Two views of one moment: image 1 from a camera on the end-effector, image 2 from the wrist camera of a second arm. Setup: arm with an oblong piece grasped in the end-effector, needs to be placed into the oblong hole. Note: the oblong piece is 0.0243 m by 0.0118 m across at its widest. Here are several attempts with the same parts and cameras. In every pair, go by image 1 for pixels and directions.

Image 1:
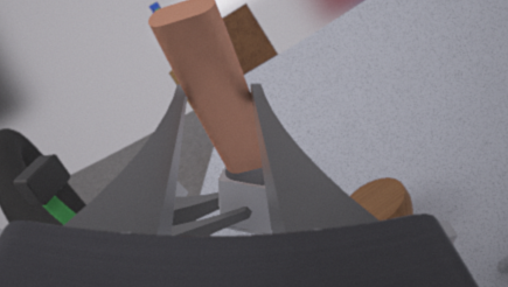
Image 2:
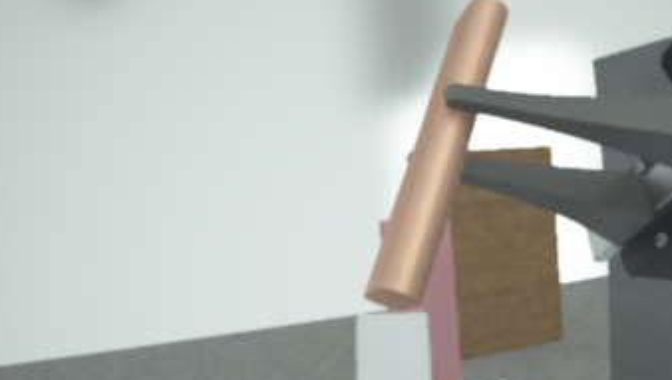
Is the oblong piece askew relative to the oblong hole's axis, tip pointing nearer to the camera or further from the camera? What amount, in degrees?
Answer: 16.5° further
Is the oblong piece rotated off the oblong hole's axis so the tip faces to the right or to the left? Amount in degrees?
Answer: 14.7° right
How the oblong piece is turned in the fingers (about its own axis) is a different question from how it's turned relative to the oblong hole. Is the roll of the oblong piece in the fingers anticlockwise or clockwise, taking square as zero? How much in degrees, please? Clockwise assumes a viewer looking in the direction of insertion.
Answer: 2.9° anticlockwise
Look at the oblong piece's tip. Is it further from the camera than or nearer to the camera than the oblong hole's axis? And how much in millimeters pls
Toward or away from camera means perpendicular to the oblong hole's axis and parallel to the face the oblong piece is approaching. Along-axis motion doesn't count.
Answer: 0.1 mm further
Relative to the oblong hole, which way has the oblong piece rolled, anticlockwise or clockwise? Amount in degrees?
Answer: 19.5° anticlockwise
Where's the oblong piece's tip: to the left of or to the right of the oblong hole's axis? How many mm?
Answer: 0.3 mm left
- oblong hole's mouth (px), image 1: [249, 174]
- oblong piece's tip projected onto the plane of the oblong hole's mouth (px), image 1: [249, 174]
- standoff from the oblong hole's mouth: 9.3 mm

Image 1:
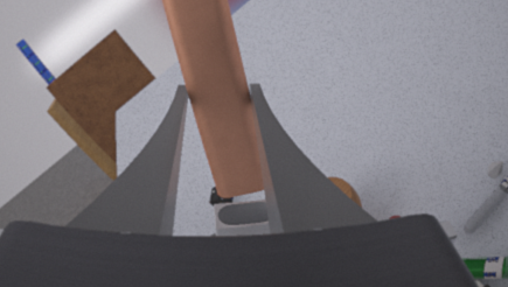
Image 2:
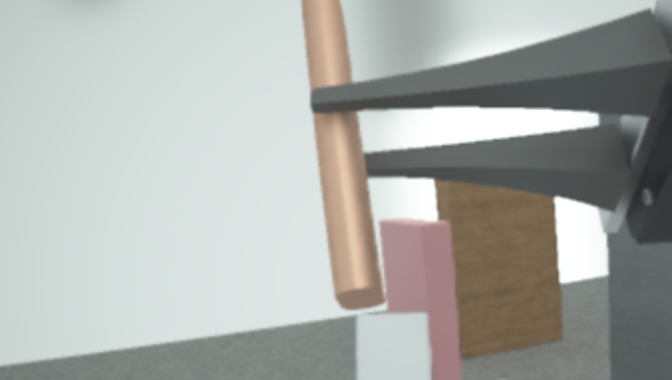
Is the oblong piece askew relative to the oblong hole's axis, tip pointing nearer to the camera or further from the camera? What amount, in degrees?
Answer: 5.4° nearer
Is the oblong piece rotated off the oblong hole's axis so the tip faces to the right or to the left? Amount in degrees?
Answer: 11.2° right
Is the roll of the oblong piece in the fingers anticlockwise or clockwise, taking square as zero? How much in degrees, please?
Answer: 0.8° clockwise
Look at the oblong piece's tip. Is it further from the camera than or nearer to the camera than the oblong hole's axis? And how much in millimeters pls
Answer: 7.7 mm further
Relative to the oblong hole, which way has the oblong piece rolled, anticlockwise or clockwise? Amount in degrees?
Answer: 3.5° clockwise
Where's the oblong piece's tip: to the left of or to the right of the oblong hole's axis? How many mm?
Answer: 1.2 mm left
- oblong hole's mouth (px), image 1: [246, 213]
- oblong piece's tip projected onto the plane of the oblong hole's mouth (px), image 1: [243, 201]
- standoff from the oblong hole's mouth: 9.6 mm

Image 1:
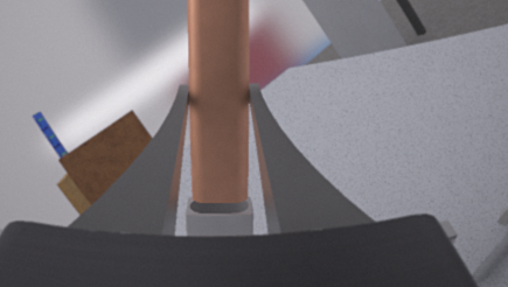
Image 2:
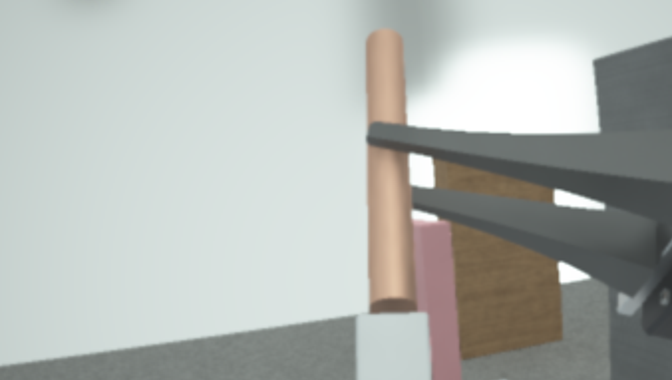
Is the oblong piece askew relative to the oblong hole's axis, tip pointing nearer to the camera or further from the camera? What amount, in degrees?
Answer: 0.0°
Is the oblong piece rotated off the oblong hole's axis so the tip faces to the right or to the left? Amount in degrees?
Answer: 0.4° left
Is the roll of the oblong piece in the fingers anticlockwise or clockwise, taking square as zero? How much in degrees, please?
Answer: 0.0°
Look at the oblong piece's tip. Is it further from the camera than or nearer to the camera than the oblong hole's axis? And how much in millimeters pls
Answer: 0.3 mm nearer
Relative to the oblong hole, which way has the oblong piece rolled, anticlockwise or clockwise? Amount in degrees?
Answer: 0.0°
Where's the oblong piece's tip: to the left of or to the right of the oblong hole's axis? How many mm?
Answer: 0.4 mm right
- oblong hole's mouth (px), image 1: [219, 205]
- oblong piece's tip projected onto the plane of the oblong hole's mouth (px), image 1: [220, 206]
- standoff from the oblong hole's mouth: 4.9 mm
